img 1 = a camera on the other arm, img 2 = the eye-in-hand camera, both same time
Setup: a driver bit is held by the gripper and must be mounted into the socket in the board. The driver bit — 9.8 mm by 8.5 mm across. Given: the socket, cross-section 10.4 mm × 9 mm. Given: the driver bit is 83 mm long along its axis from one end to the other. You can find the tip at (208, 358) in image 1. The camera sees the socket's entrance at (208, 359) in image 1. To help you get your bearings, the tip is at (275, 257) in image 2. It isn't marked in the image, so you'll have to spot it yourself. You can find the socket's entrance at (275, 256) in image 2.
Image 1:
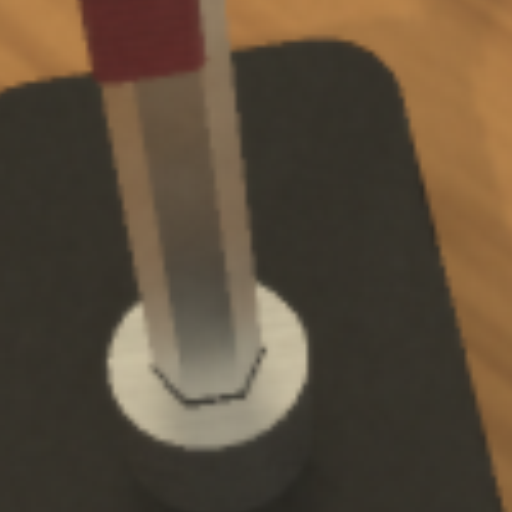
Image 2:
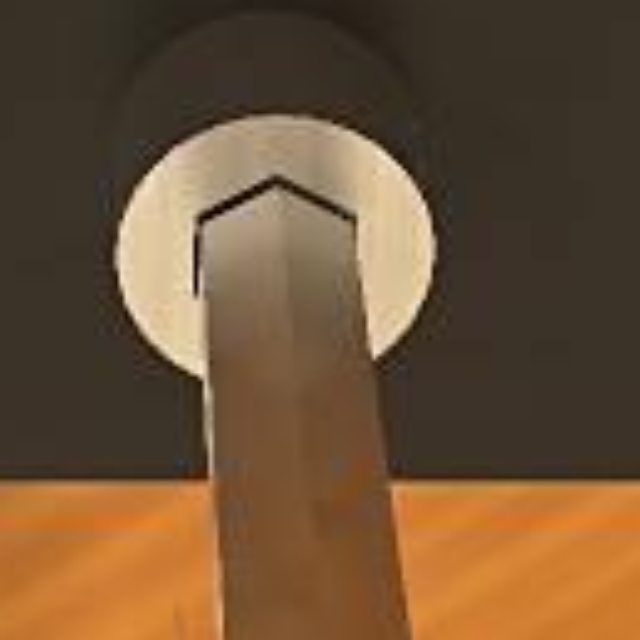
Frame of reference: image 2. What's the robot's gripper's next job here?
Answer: It's lined up and straight, so guide it straight in.

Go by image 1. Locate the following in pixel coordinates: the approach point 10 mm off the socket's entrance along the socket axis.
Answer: (199, 298)

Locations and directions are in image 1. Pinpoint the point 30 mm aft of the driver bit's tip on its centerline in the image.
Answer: (178, 160)

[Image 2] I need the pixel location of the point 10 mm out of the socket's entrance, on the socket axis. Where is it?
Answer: (284, 353)

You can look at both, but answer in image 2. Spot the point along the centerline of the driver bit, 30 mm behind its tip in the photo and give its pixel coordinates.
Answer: (306, 582)

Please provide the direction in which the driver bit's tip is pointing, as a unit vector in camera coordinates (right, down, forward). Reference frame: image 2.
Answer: [0.00, -0.43, 0.90]

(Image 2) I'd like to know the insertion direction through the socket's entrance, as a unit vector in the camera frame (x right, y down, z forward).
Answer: [0.00, -0.43, 0.90]

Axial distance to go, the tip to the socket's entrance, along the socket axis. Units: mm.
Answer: 0.1 mm

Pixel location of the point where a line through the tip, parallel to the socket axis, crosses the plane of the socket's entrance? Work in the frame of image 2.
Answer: (275, 256)

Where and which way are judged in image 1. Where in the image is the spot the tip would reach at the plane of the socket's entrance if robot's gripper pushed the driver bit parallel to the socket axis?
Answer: (208, 359)

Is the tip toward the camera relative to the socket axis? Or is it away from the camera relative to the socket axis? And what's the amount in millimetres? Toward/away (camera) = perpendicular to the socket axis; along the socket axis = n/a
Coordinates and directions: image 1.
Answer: 0.0 mm
